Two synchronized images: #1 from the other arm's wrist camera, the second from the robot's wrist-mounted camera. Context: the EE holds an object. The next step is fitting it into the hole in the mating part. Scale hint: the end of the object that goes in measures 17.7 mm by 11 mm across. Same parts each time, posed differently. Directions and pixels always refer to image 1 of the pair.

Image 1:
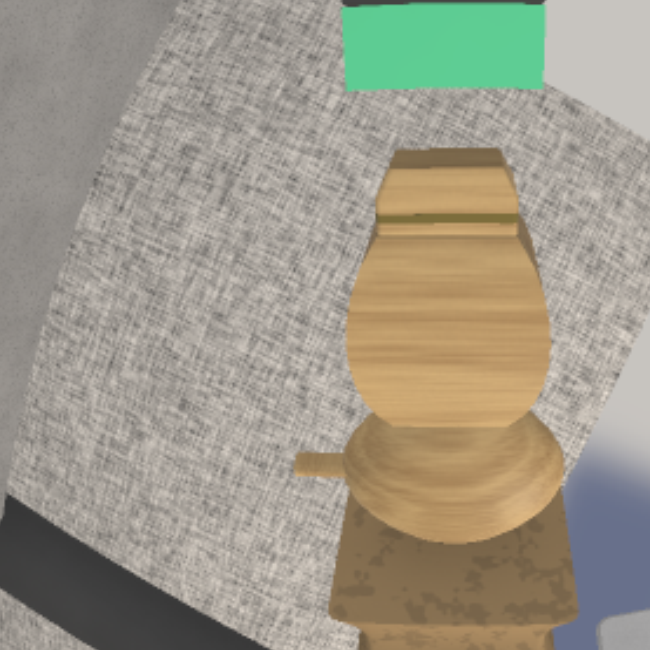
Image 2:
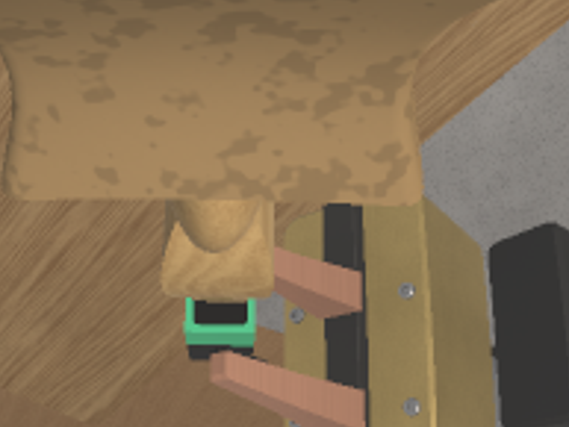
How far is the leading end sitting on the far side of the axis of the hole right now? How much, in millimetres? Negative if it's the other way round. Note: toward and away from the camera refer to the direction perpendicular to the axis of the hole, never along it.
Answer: 0
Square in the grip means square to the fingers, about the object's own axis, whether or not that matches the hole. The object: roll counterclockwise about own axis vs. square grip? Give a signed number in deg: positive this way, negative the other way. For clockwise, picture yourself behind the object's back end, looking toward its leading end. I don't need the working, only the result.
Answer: 0
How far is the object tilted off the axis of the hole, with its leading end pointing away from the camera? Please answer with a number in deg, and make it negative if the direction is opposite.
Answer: 0
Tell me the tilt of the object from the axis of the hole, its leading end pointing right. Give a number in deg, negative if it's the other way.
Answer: 0
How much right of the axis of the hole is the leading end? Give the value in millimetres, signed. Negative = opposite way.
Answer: 0
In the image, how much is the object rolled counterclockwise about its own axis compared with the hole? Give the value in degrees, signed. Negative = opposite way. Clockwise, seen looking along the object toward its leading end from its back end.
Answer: 0
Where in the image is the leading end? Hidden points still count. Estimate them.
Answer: (447, 157)
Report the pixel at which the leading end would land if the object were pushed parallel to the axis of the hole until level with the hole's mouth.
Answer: (446, 77)
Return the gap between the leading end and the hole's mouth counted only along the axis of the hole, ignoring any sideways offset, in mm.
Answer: 10 mm

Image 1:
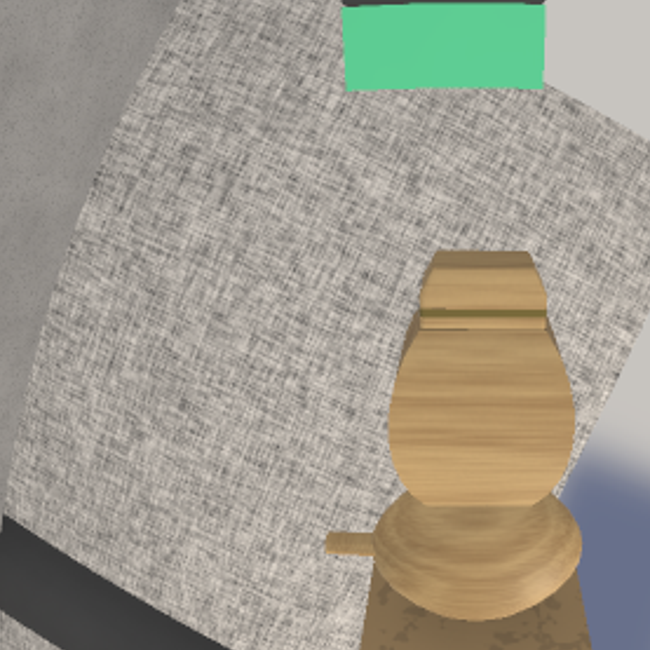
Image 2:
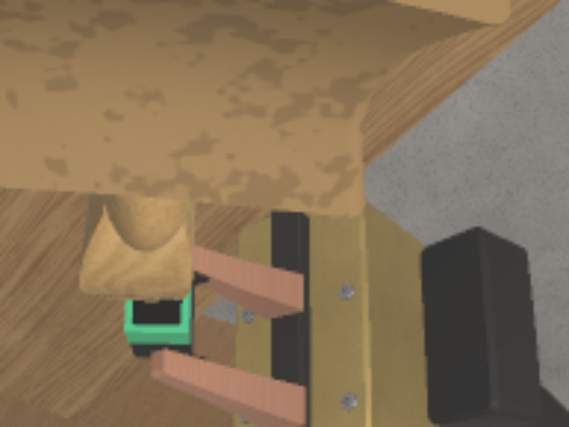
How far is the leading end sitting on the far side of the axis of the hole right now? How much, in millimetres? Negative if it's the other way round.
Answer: 3
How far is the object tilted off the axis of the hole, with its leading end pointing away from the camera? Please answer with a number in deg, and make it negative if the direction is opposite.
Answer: 10
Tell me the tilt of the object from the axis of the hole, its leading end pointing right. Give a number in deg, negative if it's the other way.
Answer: 0
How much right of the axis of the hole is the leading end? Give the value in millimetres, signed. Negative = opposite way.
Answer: 5
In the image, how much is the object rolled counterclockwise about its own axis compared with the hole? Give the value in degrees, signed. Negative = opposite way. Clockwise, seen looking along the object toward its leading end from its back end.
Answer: 0
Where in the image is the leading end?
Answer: (483, 259)
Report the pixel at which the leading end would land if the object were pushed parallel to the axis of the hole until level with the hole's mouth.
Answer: (485, 73)
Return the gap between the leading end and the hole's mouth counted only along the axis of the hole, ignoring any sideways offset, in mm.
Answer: 26 mm

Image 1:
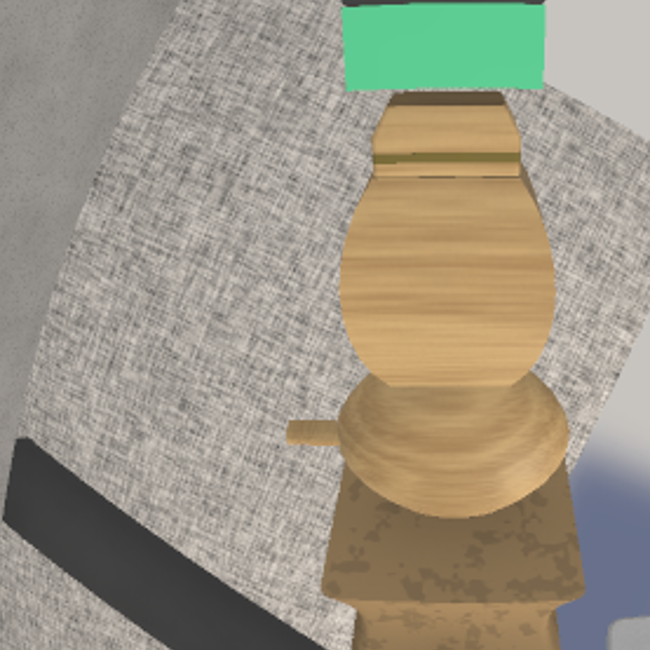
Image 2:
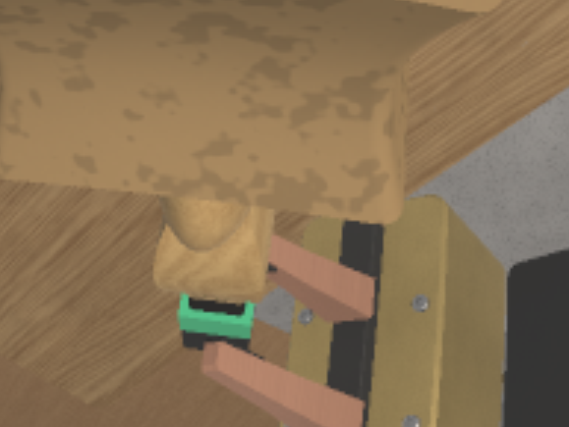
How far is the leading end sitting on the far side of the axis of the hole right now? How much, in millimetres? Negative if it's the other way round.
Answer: 0
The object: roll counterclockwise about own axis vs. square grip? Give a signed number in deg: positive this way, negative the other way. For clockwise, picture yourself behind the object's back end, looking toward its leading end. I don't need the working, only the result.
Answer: -7
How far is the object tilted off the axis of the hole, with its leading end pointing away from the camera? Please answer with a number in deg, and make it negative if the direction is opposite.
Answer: 0
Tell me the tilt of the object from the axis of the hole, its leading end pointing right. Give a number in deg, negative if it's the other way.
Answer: 0
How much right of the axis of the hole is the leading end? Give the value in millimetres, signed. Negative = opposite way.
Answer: 0
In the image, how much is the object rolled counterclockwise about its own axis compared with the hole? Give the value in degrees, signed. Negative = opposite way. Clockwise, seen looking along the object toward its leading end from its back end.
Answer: 0
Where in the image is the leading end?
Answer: (446, 97)
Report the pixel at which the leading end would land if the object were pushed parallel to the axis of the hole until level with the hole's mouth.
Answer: (446, 76)
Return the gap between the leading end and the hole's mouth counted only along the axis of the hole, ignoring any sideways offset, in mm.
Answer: 3 mm

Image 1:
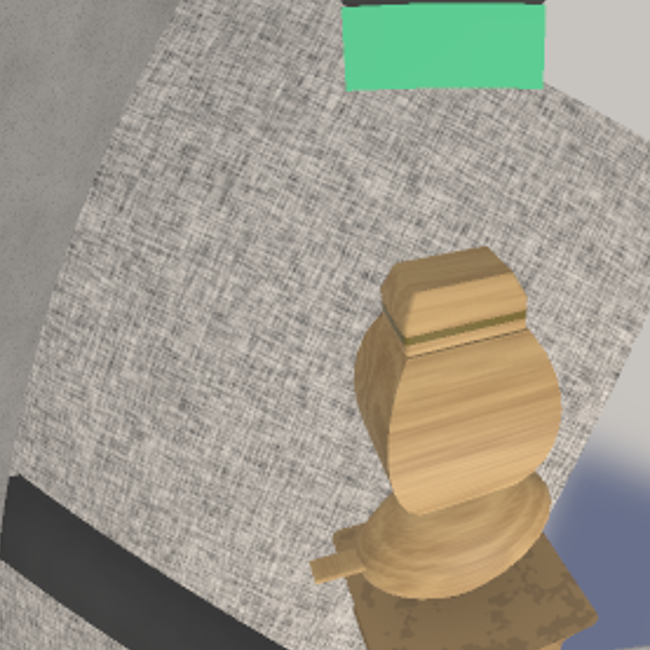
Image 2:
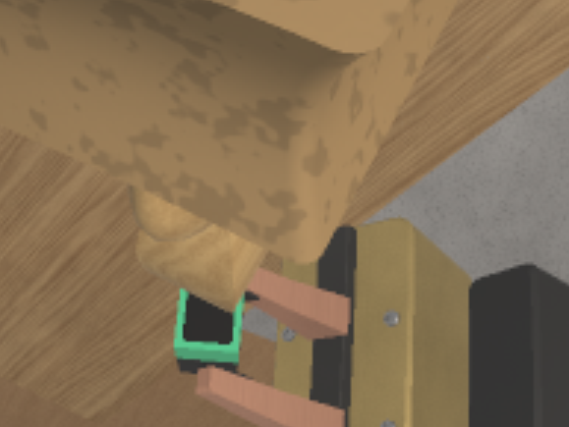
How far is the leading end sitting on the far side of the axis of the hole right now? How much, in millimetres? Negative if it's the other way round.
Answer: -3
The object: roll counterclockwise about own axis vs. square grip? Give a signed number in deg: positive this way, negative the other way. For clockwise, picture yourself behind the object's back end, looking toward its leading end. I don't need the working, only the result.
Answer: -27
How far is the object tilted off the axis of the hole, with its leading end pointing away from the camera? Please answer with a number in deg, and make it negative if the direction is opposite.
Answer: 0
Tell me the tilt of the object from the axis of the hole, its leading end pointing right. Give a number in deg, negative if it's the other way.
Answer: 0
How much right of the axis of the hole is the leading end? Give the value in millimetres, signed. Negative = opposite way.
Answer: 0
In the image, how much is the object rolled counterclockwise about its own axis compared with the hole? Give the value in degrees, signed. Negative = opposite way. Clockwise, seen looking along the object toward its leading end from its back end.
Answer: -23
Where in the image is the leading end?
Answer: (452, 267)
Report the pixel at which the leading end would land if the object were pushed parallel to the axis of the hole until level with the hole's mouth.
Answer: (450, 81)
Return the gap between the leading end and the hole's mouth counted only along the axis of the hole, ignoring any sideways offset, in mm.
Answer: 25 mm
